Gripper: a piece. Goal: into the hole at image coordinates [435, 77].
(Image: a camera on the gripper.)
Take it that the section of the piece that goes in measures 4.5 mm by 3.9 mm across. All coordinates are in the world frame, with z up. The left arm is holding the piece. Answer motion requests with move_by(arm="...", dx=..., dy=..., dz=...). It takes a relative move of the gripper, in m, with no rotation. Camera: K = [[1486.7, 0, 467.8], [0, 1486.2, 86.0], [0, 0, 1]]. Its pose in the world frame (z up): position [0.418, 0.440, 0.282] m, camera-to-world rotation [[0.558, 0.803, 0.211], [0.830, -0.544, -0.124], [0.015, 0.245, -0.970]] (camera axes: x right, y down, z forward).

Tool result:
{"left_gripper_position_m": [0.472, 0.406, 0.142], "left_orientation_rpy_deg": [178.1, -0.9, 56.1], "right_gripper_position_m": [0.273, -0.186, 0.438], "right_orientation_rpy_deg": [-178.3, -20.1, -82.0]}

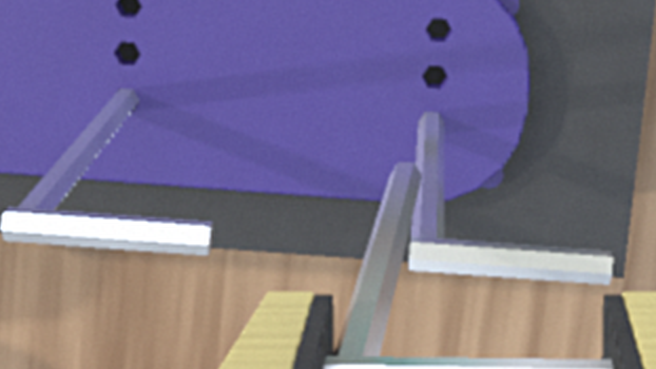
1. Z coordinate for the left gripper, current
0.142
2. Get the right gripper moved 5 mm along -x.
move_by(arm="right", dx=-0.005, dy=0.000, dz=0.000)
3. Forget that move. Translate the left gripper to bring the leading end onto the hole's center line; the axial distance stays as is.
move_by(arm="left", dx=0.001, dy=0.004, dz=0.000)
